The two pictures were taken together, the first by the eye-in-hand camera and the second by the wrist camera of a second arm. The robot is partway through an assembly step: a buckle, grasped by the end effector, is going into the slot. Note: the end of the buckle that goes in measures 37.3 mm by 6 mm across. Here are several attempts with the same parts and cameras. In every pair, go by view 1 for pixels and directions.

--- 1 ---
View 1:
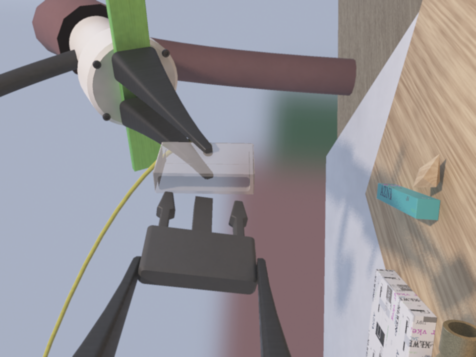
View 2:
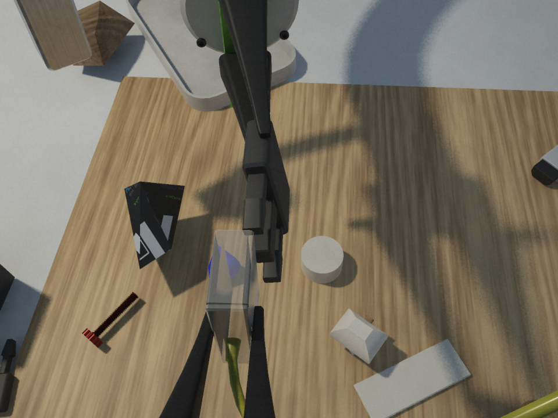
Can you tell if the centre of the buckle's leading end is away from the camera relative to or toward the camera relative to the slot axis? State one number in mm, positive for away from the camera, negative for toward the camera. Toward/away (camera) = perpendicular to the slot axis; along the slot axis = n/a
7.5

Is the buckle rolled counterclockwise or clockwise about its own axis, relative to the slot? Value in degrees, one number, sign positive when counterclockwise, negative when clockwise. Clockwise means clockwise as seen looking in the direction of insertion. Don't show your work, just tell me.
-10

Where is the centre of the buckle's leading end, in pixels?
(203, 201)

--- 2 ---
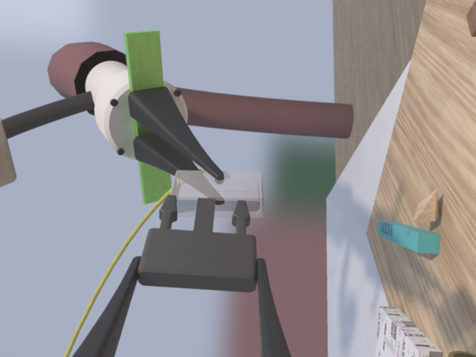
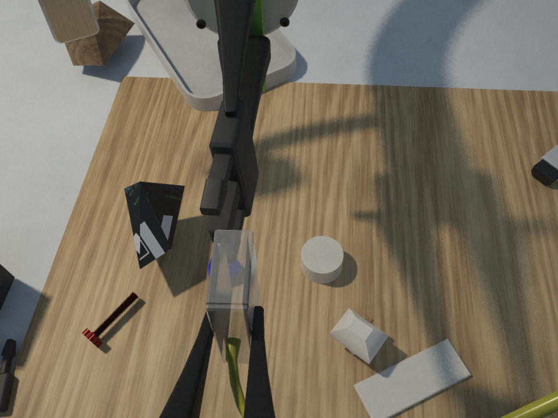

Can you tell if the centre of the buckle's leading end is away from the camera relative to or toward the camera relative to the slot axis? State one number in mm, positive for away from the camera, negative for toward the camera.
-6.5

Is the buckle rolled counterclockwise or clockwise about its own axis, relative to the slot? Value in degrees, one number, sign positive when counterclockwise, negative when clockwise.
-4

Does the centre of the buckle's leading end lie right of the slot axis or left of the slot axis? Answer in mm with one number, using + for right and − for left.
-4.7

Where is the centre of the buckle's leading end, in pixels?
(206, 203)

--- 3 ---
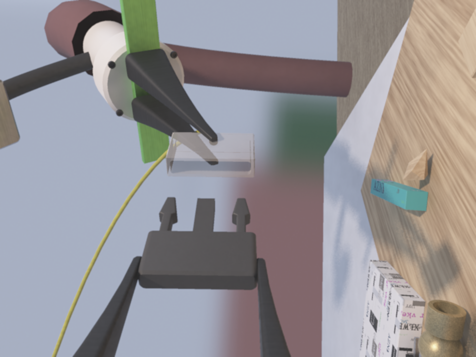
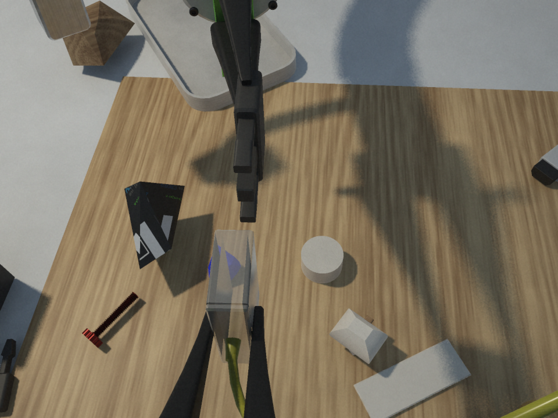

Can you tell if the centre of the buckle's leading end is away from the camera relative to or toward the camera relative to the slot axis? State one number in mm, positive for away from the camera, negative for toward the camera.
0.0

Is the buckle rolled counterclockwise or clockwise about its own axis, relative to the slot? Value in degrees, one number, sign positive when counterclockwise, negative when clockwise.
0

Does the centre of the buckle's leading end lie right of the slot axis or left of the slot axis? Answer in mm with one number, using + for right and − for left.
0.0

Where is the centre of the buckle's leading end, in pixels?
(206, 203)

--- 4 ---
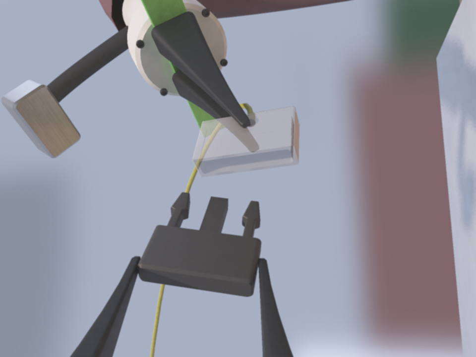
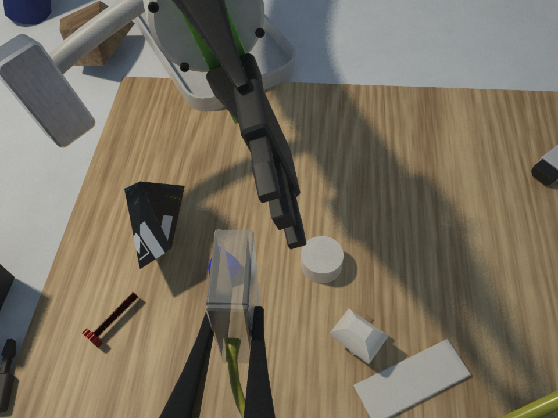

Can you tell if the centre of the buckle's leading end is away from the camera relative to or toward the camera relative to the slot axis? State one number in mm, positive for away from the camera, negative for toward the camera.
19.0

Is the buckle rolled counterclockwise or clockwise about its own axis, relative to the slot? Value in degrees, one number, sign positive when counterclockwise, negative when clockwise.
-17

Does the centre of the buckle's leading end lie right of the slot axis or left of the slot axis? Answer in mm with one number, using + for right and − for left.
-7.4

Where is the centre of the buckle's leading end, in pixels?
(219, 202)

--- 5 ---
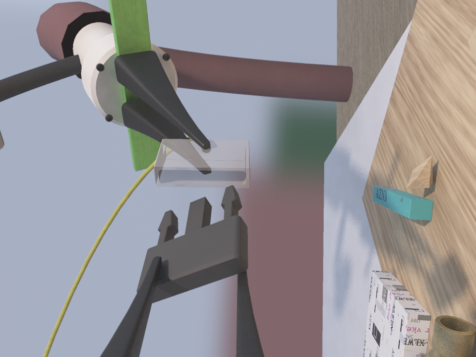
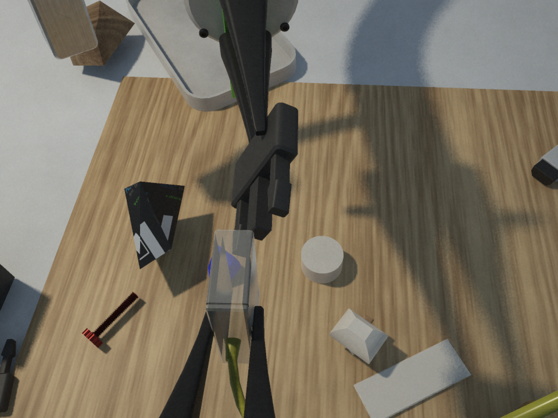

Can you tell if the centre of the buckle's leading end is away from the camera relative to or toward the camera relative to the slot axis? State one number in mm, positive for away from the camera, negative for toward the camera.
5.5

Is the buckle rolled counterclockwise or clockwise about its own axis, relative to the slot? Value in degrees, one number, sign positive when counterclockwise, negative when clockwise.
27

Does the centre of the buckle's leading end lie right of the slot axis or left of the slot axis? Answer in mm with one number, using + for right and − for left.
1.1

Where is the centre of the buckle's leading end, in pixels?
(201, 203)
